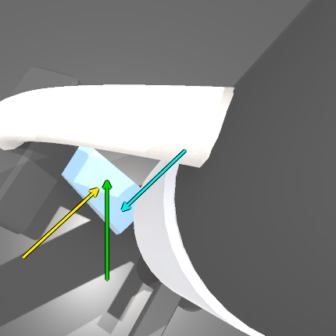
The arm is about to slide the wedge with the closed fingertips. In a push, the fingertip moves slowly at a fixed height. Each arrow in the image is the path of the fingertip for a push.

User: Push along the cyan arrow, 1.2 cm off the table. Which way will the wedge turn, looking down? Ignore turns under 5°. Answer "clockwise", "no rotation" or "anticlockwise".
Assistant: clockwise
